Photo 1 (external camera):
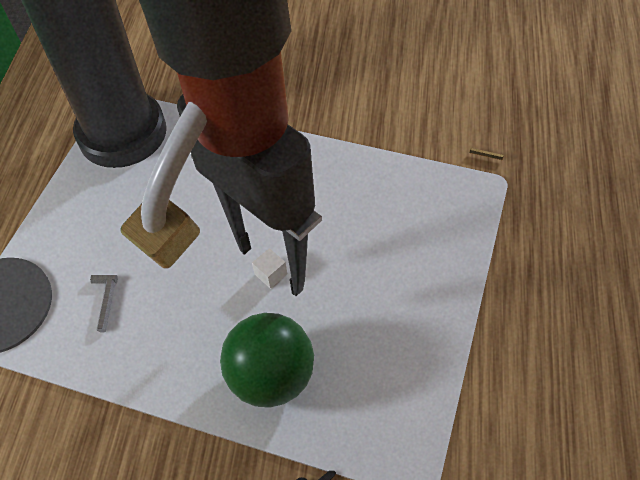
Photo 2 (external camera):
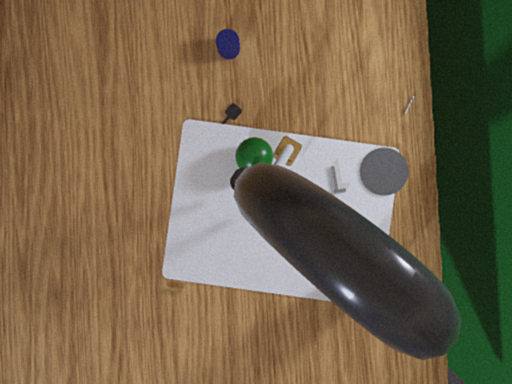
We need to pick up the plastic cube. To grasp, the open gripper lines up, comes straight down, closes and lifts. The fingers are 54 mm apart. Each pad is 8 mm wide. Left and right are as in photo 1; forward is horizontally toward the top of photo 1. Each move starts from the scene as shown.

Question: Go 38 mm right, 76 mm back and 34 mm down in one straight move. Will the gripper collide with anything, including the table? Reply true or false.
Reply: true

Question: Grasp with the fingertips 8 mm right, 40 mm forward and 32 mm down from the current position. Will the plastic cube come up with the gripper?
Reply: No

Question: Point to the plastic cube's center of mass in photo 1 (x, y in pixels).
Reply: [269, 268]

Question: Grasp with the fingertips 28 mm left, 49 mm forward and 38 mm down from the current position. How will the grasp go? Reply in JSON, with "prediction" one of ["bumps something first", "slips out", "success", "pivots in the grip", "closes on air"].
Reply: {"prediction": "bumps something first"}

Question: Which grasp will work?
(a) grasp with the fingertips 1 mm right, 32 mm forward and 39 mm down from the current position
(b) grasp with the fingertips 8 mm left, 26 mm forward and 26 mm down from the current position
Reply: (a)

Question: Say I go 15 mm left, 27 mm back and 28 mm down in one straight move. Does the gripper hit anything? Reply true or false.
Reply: true
